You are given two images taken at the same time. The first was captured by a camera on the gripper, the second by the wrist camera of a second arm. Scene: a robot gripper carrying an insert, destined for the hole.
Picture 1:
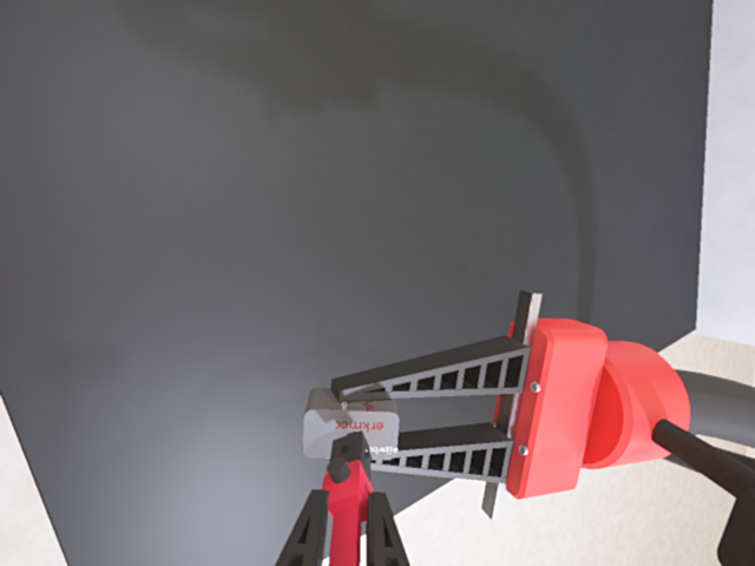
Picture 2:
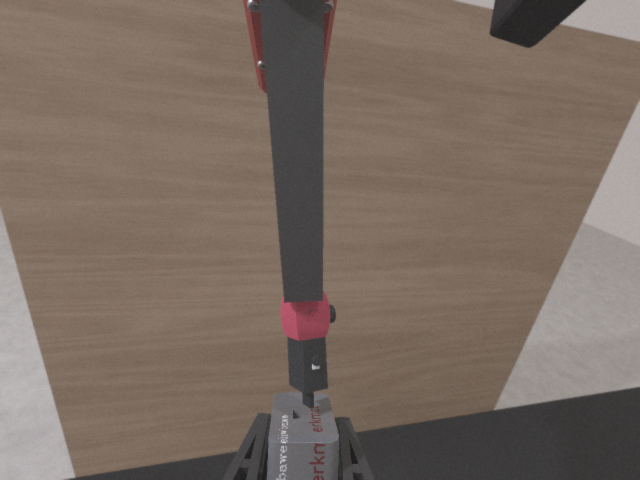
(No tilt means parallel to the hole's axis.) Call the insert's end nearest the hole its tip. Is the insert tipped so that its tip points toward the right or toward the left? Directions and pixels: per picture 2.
Its tip points toward the right.

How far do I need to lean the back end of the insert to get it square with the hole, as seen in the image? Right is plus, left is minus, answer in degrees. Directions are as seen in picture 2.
5°

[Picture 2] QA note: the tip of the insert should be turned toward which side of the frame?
Left

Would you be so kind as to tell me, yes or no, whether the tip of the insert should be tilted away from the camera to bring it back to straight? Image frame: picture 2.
Yes

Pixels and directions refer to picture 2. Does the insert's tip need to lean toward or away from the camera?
It needs to lean away from the camera.

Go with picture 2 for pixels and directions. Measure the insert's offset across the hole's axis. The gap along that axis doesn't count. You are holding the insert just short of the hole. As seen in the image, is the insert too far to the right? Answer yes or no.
Yes

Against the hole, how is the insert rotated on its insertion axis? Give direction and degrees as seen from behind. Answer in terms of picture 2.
Anticlockwise 25°

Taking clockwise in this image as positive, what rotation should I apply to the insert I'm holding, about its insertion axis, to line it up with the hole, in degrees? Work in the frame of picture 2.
+25°

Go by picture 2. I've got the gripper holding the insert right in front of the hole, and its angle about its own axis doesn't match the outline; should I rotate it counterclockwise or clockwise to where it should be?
Rotate it 25° clockwise.
